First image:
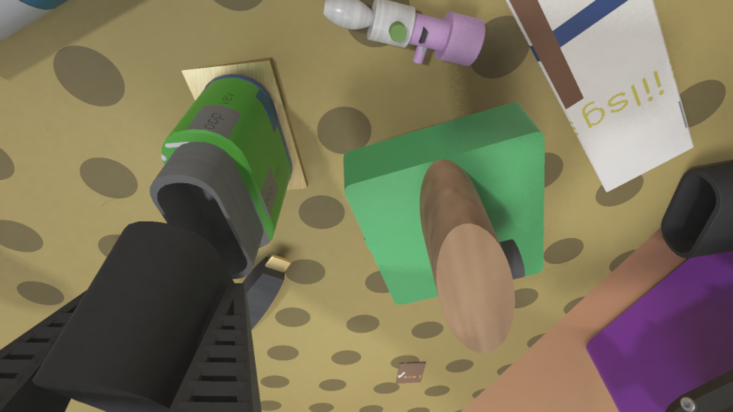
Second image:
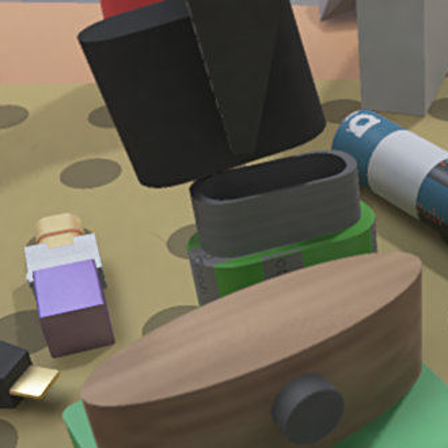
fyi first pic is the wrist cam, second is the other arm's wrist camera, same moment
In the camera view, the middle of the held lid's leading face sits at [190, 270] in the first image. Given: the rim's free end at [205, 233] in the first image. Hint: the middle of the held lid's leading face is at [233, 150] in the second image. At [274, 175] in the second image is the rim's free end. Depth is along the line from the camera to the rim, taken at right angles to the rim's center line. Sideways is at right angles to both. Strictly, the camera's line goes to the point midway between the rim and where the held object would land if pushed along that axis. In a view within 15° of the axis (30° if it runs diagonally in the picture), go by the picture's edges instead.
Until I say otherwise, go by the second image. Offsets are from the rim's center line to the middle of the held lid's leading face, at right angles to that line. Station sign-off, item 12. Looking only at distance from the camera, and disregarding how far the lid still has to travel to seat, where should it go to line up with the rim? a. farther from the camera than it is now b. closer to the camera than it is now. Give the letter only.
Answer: b
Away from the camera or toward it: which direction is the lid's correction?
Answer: Toward the camera.
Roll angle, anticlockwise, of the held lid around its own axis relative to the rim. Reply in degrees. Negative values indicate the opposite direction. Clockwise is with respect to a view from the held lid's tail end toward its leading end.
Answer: -8
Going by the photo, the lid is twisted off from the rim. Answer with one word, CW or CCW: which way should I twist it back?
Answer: CCW
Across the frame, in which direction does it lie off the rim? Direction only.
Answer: left
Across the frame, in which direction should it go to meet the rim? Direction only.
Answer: right
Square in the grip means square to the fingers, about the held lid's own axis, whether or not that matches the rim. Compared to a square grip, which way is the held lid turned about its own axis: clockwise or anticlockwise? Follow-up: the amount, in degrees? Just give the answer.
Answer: anticlockwise, 1 degree
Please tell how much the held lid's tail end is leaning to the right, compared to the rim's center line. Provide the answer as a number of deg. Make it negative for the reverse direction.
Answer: -10
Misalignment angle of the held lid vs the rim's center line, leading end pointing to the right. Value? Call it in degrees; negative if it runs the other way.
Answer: 10
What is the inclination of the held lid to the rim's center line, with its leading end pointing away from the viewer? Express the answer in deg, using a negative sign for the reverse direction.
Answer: -3
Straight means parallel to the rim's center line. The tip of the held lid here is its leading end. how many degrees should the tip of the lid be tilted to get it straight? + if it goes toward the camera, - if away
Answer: -3°
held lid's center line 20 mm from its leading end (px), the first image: [154, 350]
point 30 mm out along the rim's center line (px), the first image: [152, 347]
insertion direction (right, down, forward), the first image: [0.03, -0.67, 0.74]
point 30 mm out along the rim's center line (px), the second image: [254, 39]
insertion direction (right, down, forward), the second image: [0.03, 0.82, 0.57]
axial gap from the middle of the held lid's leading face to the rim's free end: 5.6 mm
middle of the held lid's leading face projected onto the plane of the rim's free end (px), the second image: [237, 173]
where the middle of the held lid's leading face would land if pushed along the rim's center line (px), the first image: [198, 253]
